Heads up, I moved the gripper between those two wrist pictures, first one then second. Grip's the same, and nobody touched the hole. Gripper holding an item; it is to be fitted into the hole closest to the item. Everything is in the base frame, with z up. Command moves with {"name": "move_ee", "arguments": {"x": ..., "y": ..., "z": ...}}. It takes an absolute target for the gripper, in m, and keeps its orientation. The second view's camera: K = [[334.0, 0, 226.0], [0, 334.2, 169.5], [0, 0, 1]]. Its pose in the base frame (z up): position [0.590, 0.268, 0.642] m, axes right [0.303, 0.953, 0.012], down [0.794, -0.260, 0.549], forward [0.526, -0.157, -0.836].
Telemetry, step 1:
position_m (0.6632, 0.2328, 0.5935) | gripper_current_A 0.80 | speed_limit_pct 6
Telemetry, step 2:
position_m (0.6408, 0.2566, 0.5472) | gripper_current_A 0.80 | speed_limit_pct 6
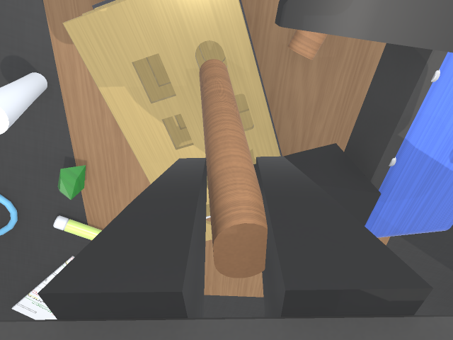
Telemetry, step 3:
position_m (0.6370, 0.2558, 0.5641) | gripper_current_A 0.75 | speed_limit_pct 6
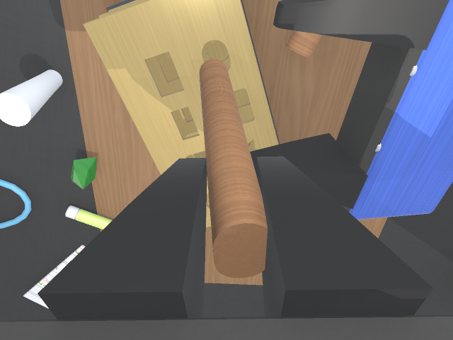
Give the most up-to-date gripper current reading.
0.75 A
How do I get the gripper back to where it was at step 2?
{"name": "move_ee", "arguments": {"x": 0.6408, "y": 0.2566, "z": 0.5472}}
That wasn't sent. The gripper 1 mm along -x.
{"name": "move_ee", "arguments": {"x": 0.6360, "y": 0.2558, "z": 0.5641}}
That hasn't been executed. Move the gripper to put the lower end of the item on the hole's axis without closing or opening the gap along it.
{"name": "move_ee", "arguments": {"x": 0.6357, "y": 0.2570, "z": 0.5641}}
